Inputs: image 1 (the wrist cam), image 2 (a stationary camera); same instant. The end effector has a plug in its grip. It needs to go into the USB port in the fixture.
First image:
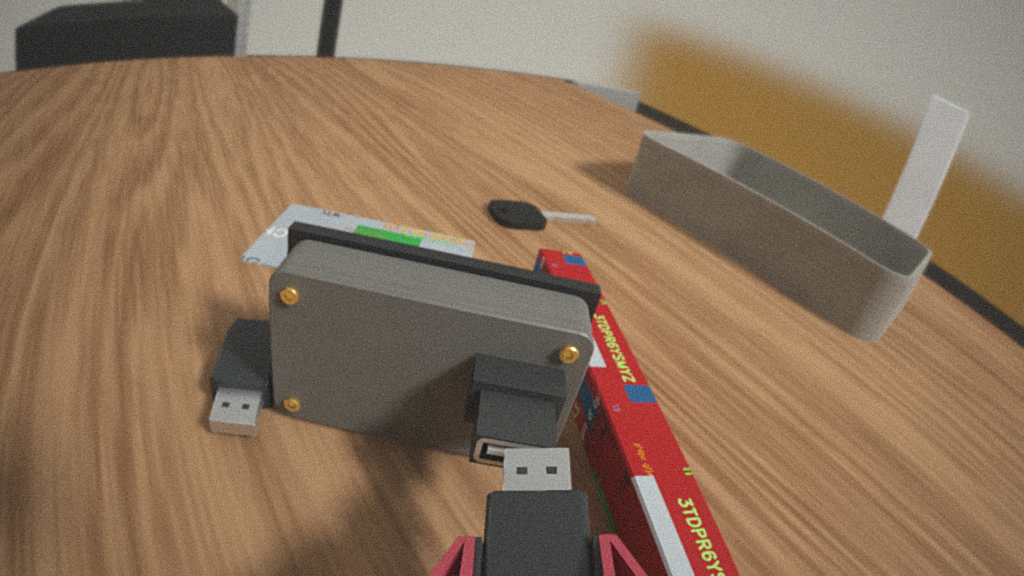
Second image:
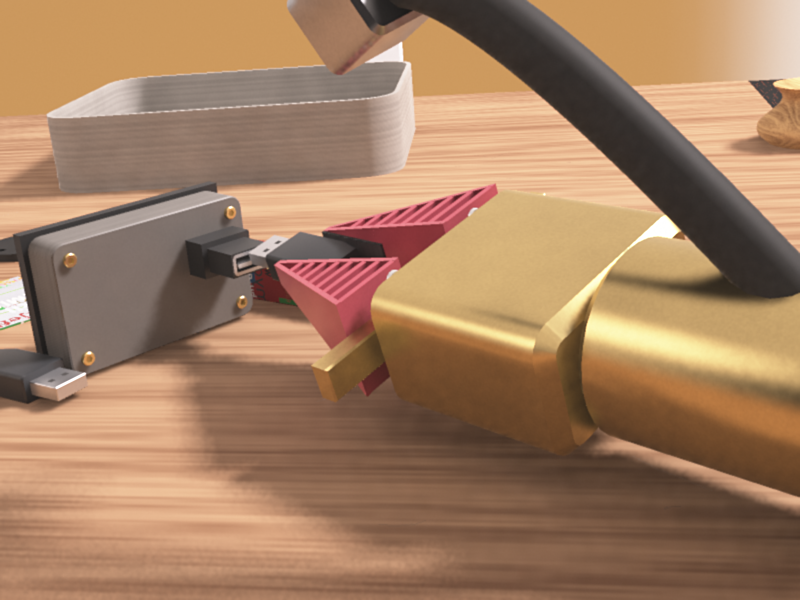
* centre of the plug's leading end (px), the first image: [536, 455]
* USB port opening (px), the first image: [512, 455]
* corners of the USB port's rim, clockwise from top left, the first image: [483, 441], [546, 452], [540, 468], [478, 458]
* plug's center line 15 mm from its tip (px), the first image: [537, 519]
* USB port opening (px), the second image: [251, 260]
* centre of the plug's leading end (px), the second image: [263, 249]
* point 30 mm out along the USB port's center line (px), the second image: [311, 276]
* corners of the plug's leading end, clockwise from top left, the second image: [247, 252], [274, 234], [278, 246], [252, 264]
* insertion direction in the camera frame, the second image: [-0.71, -0.19, 0.68]
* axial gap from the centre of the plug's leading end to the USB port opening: 1.7 mm
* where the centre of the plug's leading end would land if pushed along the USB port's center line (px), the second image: [260, 248]
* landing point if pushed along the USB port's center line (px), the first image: [536, 449]

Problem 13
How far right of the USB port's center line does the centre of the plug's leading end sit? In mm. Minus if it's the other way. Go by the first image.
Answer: 4.6

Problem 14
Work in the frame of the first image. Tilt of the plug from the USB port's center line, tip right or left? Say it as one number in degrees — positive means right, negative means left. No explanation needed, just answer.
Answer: 0

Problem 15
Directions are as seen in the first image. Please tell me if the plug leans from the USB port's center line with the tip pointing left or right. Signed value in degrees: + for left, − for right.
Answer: 0

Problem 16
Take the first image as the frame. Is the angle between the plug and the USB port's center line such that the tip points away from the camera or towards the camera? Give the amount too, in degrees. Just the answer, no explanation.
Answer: 0°

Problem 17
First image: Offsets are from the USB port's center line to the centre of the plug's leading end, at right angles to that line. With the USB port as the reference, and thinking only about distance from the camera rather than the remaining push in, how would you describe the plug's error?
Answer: Closer to the camera than the target

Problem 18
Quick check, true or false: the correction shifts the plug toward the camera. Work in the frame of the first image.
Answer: False

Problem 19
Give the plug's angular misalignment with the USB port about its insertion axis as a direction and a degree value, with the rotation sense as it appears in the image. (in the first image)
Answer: anticlockwise 15 deg

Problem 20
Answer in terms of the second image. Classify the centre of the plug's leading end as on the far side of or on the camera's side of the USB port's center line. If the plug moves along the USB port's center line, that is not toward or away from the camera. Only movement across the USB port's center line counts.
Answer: far side

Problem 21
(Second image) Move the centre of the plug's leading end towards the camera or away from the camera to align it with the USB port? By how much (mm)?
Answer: 2.3 mm towards
